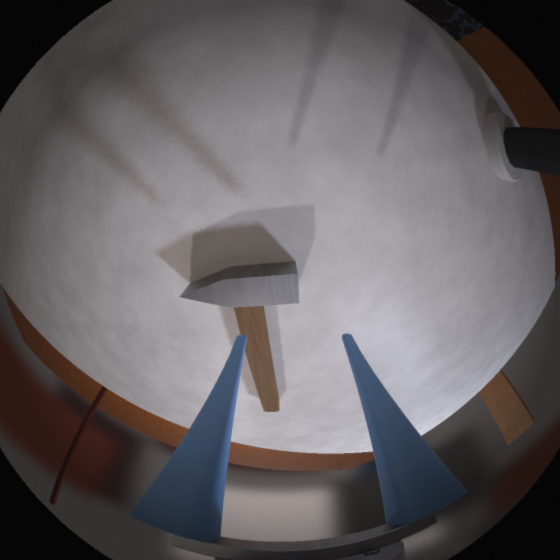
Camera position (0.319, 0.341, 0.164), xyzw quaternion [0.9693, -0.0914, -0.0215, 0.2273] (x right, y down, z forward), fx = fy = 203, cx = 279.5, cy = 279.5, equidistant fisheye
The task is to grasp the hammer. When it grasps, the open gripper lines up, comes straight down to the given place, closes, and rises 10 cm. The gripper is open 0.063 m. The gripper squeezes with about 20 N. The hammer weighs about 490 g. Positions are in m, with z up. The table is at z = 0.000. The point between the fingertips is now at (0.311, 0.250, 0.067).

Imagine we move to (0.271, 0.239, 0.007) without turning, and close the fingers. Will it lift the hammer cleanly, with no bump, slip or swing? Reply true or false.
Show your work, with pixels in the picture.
Open fingertips: (218, 308) and (284, 309)
Their height above the table: 0.007 m
Way in: clear.
The fingers overlap it by 0.013 m from their tips.
Width at the pads: 0.023 m
Once gripped, the pads press on it about 5° from head-on.
Weight: about 490 g
Center of mass: (250, 297), 0.017 m horizontally from the middle of where it's gripped
The pads can hold that.
Answer: true

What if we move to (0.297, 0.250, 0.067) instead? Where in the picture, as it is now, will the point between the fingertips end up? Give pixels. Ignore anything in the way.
(273, 341)

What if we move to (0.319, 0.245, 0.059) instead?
(306, 334)
